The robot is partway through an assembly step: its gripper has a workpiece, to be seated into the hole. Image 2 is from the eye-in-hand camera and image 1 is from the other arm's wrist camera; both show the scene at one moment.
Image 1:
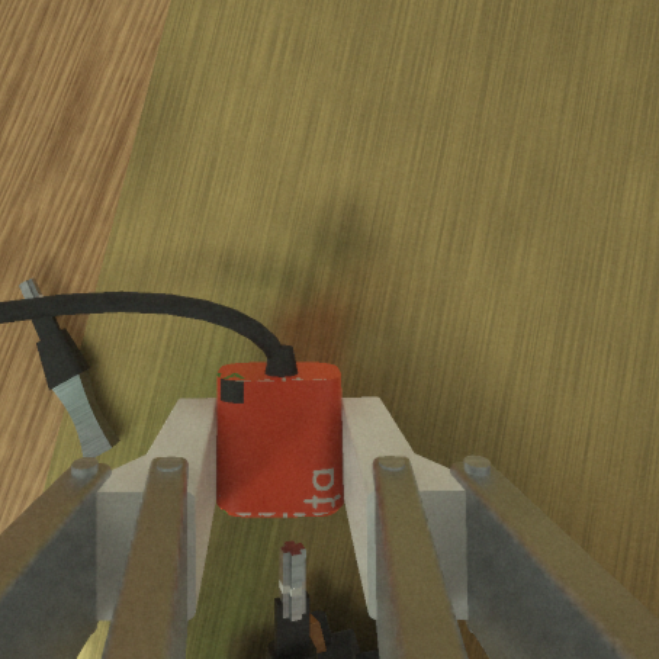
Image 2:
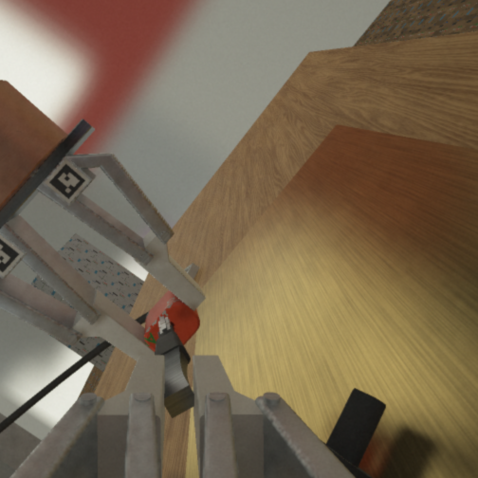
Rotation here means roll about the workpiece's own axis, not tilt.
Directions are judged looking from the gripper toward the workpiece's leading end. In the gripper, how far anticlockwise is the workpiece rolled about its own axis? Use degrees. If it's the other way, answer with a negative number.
+27
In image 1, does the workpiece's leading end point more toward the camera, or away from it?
Toward
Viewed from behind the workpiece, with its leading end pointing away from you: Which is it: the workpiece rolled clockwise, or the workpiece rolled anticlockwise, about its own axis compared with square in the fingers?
Anticlockwise
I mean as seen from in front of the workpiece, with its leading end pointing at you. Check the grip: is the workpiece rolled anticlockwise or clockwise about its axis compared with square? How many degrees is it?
Clockwise, 27 degrees
